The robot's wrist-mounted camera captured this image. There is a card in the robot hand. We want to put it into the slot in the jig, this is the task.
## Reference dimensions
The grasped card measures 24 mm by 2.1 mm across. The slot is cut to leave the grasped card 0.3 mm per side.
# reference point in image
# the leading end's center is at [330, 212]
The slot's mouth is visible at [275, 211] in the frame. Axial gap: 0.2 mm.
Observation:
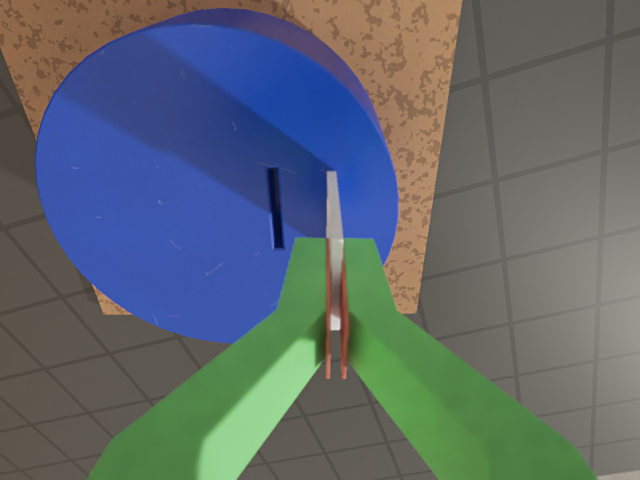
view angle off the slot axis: 29.9 degrees
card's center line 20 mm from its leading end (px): [333, 254]
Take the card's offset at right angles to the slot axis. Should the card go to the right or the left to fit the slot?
It should go to the left.
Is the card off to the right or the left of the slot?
It's off to the right.
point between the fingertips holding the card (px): [333, 261]
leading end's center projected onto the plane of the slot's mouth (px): [330, 212]
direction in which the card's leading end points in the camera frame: [-0.01, -0.54, 0.84]
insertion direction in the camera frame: [0.01, -0.55, 0.84]
